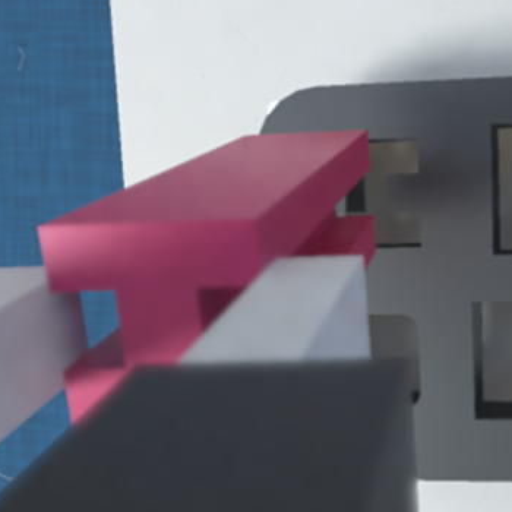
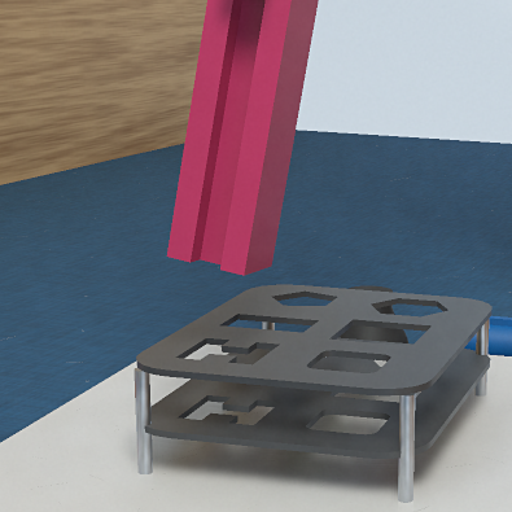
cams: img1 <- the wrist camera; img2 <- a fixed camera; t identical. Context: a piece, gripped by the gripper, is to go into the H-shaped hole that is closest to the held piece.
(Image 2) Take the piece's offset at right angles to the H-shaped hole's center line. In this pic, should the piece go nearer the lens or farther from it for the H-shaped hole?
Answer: Farther
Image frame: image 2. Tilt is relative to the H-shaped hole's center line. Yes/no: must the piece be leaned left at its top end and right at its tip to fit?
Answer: yes
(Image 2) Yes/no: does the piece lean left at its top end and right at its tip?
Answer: no
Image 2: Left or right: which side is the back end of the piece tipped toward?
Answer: Right
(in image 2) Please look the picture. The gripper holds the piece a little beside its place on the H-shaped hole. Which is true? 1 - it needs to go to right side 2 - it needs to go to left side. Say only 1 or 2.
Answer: 1
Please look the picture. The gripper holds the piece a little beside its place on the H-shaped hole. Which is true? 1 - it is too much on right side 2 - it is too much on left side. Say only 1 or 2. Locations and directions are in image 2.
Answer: 2
